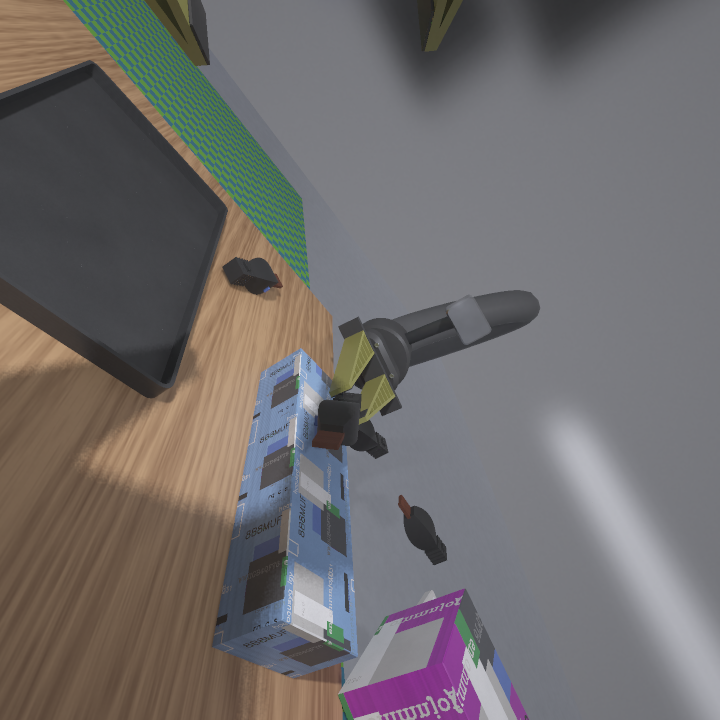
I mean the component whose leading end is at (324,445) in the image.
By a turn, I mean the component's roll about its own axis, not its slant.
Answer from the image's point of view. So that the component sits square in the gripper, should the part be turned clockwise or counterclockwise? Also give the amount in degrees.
30° counterclockwise

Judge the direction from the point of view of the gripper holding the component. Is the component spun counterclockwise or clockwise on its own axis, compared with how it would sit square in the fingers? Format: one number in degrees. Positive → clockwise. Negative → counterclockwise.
-30

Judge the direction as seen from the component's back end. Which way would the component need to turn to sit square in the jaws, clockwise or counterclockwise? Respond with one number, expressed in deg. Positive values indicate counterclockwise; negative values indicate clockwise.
-30
